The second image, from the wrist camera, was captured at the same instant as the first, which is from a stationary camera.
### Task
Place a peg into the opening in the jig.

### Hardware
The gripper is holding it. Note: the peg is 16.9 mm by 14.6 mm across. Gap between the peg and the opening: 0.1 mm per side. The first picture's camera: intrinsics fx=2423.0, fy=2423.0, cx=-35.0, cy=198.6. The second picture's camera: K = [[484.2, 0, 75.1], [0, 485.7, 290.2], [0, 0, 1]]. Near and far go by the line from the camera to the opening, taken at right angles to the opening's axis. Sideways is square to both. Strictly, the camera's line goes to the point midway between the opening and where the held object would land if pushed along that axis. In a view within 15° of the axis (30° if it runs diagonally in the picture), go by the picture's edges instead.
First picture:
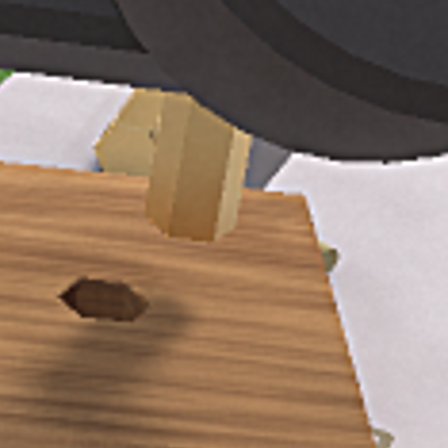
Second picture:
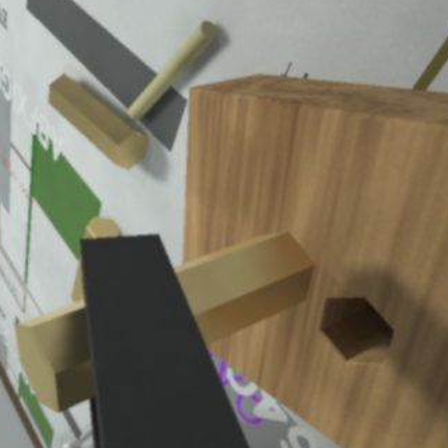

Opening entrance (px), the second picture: [354, 330]
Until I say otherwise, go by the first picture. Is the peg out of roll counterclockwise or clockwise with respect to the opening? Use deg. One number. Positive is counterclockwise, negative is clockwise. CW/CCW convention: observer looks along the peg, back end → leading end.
-2.5
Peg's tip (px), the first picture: [188, 224]
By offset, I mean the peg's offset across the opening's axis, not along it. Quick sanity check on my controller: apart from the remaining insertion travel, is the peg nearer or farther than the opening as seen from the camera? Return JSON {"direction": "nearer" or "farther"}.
{"direction": "farther"}
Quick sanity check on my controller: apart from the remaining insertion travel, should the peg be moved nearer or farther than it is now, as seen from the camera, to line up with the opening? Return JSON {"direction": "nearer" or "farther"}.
{"direction": "nearer"}
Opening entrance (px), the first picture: [104, 299]
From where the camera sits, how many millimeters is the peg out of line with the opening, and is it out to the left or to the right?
12.9 mm, to the right
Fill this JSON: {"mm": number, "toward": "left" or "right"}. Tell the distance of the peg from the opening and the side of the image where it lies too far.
{"mm": 12.9, "toward": "right"}
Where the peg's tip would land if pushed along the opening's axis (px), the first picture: [179, 279]
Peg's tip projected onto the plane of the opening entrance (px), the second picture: [319, 251]
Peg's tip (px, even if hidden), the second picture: [283, 266]
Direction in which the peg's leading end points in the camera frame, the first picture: [-0.12, 0.90, 0.41]
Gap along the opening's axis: 11.4 mm
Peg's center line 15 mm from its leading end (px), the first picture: [202, 149]
